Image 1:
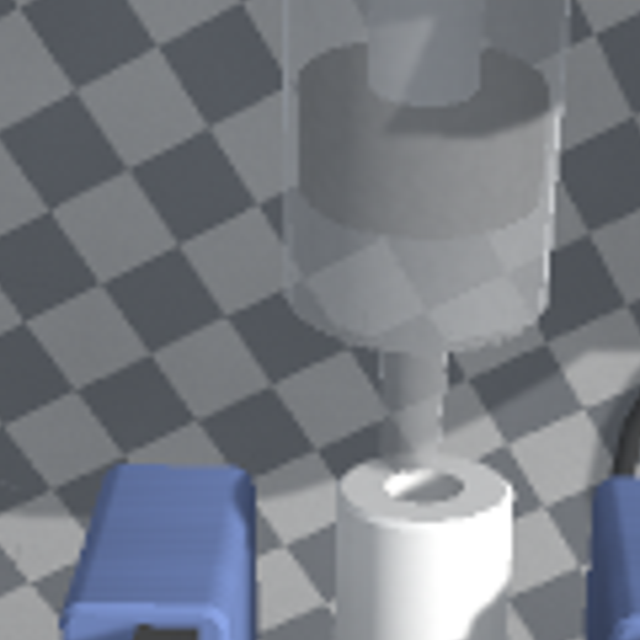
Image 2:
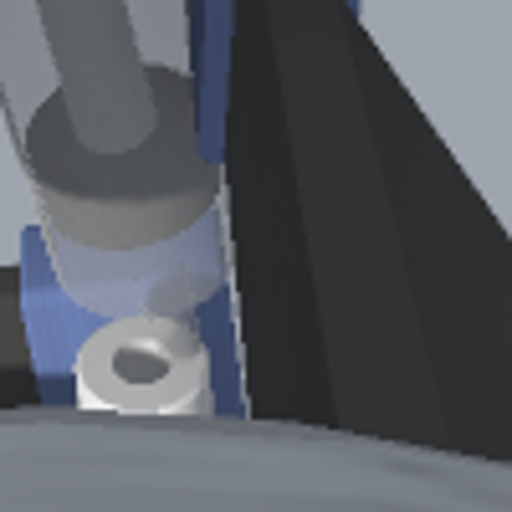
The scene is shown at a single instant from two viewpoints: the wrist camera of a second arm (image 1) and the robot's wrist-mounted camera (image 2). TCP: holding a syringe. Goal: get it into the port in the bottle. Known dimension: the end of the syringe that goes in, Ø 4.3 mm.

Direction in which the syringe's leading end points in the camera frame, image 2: [0.22, 0.81, 0.54]
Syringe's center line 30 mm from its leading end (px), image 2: (100, 69)
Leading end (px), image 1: (409, 458)
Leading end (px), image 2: (180, 347)
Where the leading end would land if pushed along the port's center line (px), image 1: (409, 464)
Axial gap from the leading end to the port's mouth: 0 mm
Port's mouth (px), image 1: (424, 486)

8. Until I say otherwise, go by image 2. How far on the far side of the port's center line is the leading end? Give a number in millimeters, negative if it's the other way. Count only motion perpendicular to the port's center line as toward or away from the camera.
1
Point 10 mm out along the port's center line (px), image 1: (428, 331)
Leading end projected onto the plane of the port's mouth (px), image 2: (180, 350)
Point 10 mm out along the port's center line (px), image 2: (134, 272)

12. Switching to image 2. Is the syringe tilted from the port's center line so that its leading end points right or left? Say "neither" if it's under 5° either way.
Right

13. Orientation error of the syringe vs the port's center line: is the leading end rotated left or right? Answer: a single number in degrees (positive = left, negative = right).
-9
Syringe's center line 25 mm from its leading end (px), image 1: (424, 75)
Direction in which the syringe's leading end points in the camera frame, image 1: [-0.04, 0.81, 0.59]
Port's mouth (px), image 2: (141, 361)
